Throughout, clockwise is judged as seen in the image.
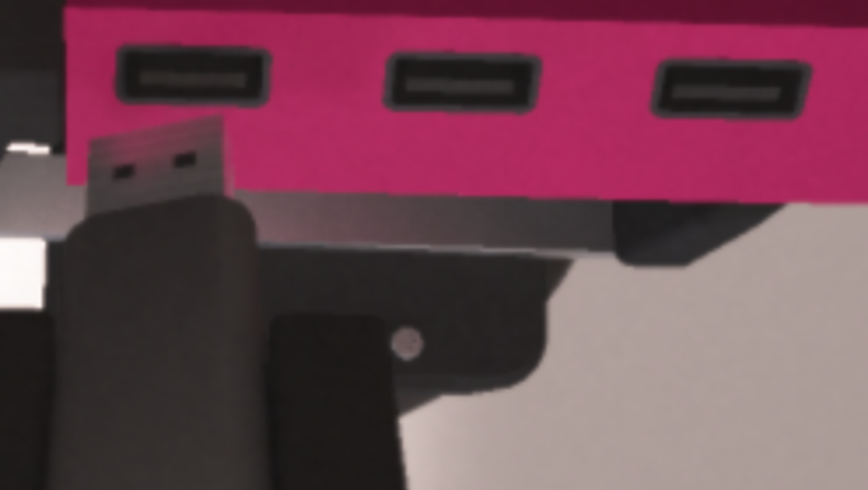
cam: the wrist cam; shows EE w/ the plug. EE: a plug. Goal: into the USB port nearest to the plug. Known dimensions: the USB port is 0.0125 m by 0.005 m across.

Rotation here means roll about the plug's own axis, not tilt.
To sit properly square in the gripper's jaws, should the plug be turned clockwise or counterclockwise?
Clockwise
